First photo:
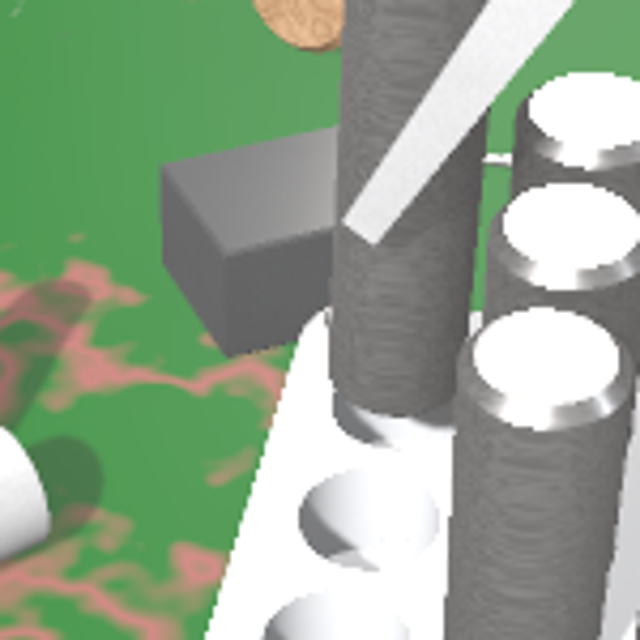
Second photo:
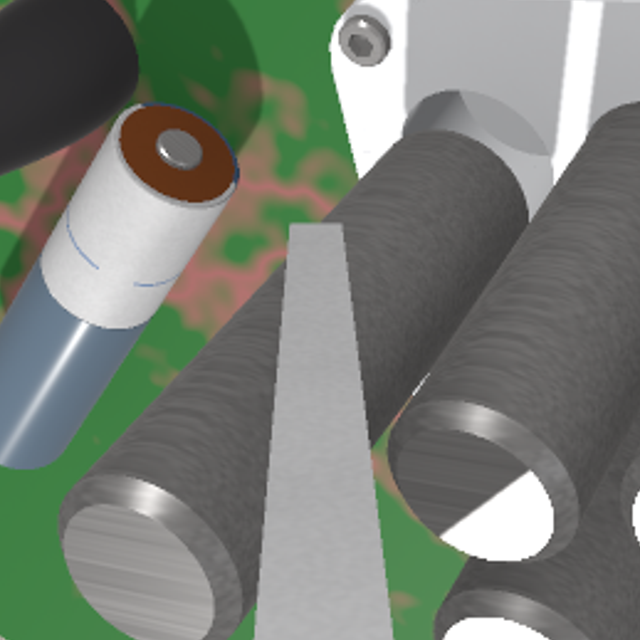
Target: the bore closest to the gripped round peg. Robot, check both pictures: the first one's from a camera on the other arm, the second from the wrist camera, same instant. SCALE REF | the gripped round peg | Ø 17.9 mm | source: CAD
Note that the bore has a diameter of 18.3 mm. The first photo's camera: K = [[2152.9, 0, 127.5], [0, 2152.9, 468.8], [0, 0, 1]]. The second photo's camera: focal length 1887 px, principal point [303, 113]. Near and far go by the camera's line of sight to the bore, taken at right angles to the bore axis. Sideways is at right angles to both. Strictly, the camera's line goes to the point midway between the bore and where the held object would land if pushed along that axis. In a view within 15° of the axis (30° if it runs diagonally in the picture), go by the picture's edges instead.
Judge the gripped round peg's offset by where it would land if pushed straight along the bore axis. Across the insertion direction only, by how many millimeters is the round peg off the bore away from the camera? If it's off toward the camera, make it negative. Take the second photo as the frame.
+1.2 mm
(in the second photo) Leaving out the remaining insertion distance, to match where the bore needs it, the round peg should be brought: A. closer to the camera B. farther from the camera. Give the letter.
A
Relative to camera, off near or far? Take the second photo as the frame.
Far
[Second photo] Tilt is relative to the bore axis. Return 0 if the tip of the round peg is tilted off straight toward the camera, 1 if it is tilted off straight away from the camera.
1
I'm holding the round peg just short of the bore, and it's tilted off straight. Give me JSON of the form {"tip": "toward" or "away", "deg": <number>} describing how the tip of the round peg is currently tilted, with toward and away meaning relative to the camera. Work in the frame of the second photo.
{"tip": "away", "deg": 5}
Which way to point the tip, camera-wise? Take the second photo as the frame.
Toward the camera.
